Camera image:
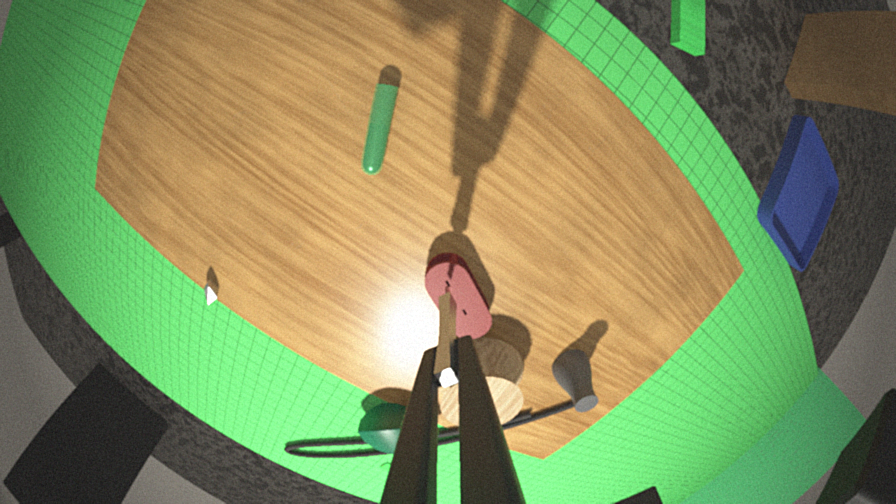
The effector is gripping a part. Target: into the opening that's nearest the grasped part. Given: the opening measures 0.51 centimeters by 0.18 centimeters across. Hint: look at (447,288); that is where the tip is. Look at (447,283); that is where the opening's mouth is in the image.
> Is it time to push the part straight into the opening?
Yes. It's lined up and straight, so push it straight in.
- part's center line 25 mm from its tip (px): (447,311)
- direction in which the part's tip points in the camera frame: [0.00, -0.39, 0.92]
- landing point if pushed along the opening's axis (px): (447,283)
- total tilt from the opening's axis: 0°
